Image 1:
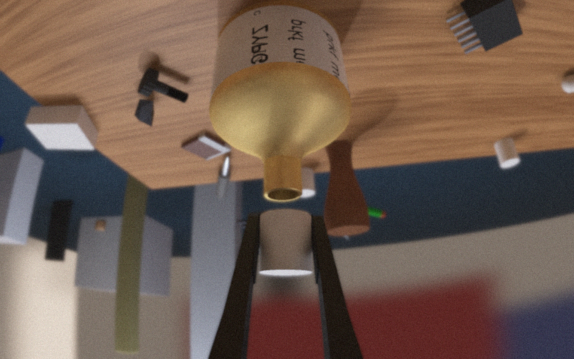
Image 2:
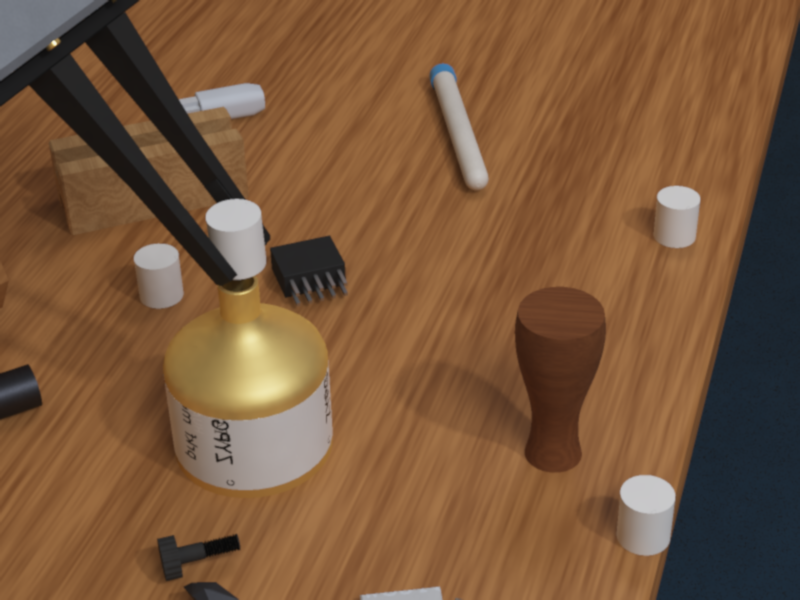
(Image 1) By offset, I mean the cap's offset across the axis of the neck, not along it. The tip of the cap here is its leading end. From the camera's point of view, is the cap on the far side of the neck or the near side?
The far side

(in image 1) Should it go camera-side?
Yes.

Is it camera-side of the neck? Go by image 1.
No.

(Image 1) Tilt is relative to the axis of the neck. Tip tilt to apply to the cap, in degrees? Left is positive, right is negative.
+2.0°

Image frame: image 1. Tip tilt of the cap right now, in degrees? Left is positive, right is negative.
-2.0°
